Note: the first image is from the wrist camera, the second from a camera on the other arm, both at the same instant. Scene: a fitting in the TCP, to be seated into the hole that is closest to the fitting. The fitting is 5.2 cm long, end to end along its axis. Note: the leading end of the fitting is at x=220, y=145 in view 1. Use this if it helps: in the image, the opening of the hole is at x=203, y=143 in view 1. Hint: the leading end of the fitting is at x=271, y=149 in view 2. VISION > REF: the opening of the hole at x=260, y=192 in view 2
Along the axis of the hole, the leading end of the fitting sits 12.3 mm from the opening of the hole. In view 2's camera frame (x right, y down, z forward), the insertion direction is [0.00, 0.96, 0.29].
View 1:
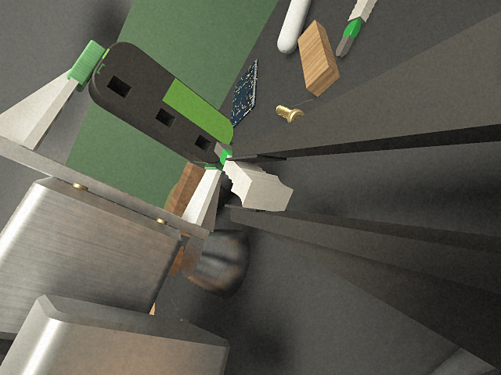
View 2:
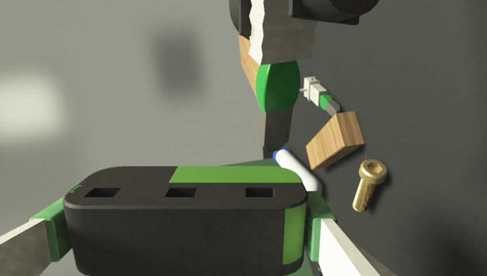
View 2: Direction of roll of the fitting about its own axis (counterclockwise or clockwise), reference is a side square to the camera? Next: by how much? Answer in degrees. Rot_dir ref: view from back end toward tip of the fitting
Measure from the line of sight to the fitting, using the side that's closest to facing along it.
27° counterclockwise
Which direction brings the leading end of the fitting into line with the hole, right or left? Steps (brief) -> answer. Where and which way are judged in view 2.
Tip at x=271, y=149, hole at x=260, y=192
Gap along the axis ≈ 12.3 mm
Pushed straight in, it lands at x=270, y=191
Its miss has a component of 10.3 px right
Scale that way ≈ 3.68 px/mm
Offset = 10.3 / 3.68 = 2.8 mm
=> Left
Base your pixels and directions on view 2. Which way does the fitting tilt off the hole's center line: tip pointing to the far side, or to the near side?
Far side
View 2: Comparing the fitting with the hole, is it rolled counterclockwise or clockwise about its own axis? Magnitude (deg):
19° counterclockwise
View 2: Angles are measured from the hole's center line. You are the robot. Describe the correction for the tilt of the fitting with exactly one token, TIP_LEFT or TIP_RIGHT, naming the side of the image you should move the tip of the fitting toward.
TIP_RIGHT
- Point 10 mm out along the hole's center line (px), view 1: x=212, y=143
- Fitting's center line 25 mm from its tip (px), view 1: x=238, y=165
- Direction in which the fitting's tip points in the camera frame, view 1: [-0.38, -0.43, 0.82]
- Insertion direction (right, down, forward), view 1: [-0.57, -0.12, 0.81]
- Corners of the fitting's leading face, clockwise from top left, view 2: x=264, y=147, x=275, y=145, x=279, y=150, x=267, y=152
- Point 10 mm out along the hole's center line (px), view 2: x=260, y=157
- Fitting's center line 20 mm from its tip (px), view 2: x=278, y=78
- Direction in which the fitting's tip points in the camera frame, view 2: [-0.01, 0.79, 0.62]
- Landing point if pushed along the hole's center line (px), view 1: x=208, y=145
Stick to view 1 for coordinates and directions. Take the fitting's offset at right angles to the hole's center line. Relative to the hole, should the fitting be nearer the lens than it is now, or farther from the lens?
Nearer
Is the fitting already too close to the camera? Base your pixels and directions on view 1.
No
